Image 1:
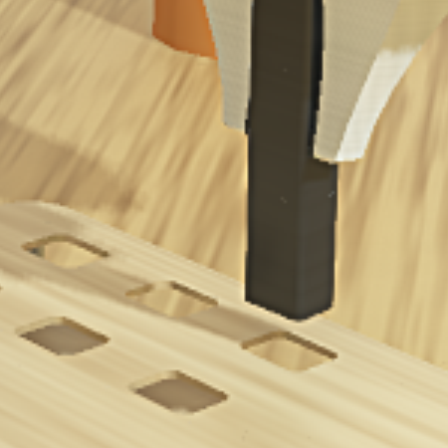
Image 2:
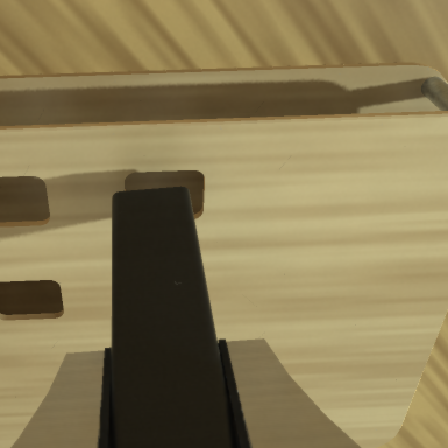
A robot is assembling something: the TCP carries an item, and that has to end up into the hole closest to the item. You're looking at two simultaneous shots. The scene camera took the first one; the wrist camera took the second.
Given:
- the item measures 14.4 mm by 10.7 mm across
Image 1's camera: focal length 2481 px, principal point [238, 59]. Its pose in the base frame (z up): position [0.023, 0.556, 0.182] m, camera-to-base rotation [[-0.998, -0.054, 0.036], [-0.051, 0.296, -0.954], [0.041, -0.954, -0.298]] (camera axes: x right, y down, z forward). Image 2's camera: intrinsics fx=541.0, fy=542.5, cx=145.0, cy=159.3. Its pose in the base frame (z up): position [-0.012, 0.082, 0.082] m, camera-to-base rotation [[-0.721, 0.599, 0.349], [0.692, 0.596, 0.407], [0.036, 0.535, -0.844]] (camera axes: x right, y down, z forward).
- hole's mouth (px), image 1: [288, 350]
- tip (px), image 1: [288, 302]
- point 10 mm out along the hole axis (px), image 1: [290, 300]
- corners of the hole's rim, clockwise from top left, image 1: [233, 345], [281, 328], [343, 355], [296, 373]
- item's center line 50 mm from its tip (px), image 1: [296, 48]
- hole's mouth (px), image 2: [164, 196]
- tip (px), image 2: [152, 211]
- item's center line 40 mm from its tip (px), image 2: [170, 414]
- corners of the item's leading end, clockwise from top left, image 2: [111, 192], [189, 185], [190, 229], [116, 235]
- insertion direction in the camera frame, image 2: [-0.04, -0.54, 0.84]
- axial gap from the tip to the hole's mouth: 8.0 mm
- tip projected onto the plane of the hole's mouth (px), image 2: [150, 186]
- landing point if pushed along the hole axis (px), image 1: [286, 342]
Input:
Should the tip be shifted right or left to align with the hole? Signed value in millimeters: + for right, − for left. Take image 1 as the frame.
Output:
+0.4
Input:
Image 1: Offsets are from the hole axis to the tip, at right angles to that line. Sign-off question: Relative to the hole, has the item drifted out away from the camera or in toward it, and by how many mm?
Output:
Out away from the camera, 3.9 mm
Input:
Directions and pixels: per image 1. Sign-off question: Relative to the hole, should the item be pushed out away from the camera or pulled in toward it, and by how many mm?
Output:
In toward the camera, 3.9 mm
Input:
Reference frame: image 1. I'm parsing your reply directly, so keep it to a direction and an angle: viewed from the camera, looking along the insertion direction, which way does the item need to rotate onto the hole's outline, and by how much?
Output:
clockwise 2.7°
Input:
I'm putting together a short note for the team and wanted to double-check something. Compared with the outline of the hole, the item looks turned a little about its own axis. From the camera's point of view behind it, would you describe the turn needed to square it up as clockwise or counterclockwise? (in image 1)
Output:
Clockwise
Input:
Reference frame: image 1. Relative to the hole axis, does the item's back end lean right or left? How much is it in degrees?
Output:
left, 1.0°
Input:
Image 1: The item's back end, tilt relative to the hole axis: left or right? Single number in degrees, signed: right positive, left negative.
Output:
-1.0
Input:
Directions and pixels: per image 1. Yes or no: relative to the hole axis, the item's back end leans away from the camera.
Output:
no
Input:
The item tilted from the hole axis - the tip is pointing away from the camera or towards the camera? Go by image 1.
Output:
away
